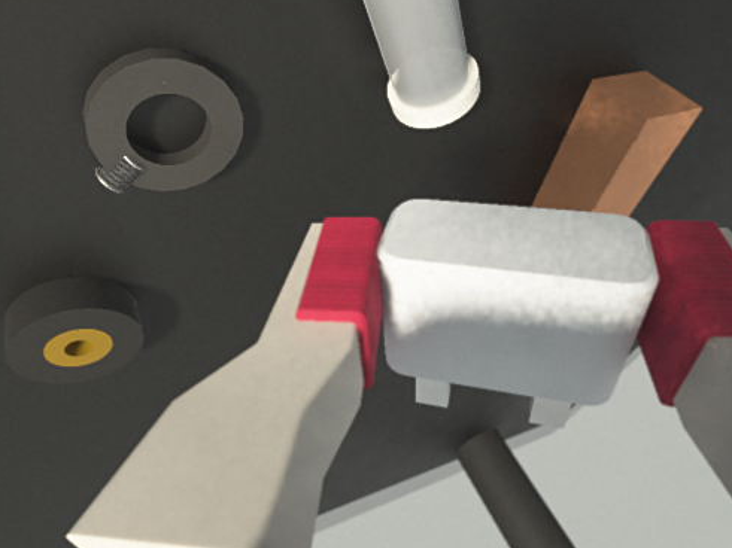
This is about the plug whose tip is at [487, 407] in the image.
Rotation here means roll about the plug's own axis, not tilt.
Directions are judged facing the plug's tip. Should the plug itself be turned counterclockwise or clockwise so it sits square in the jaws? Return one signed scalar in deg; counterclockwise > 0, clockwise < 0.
-9
